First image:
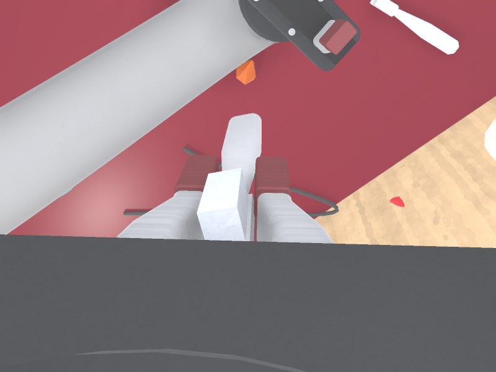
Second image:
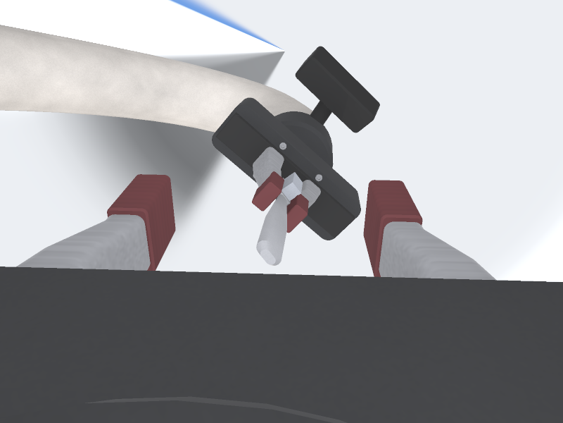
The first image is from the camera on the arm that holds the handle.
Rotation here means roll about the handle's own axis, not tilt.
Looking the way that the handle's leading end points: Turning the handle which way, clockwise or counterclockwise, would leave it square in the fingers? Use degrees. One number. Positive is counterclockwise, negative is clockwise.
-12.4

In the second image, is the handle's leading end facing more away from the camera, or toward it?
Toward

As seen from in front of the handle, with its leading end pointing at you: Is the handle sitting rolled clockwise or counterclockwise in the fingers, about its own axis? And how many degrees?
Clockwise, 12.4 degrees

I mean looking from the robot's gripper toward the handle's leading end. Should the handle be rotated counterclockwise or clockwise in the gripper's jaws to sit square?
Clockwise

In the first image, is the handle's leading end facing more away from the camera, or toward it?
Away

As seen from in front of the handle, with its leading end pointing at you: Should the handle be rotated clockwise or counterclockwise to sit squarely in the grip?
Counterclockwise
